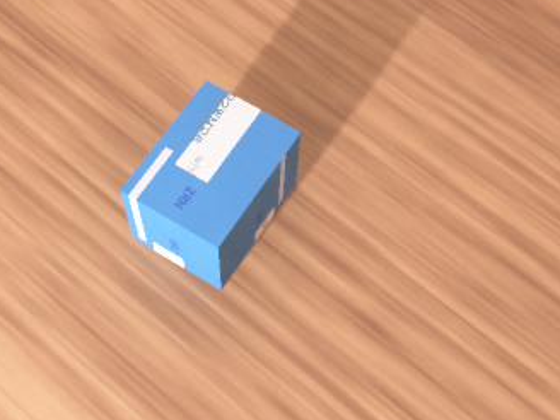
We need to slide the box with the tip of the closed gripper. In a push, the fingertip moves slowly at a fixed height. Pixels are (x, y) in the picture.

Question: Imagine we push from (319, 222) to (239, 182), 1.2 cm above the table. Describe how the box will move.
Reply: It slides, and turns counterclockwise by about 25° (seen from above).
